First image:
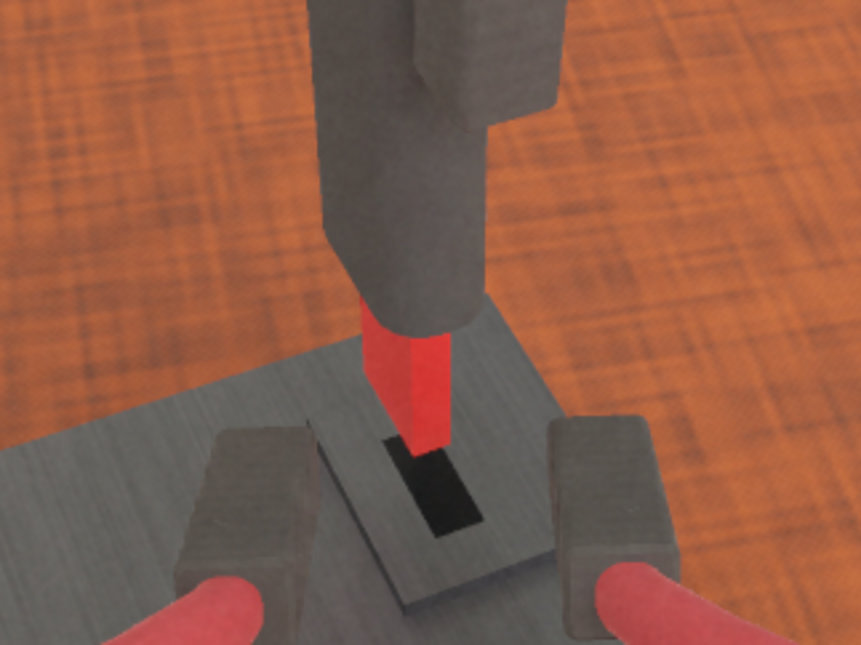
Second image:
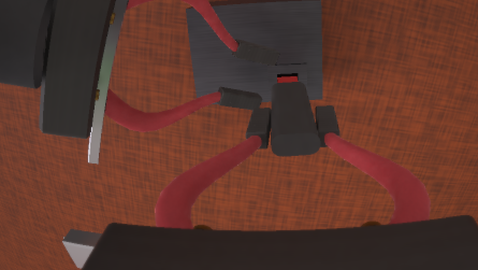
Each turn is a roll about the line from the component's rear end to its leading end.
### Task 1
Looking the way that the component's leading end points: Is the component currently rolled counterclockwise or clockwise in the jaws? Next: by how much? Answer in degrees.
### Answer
0°
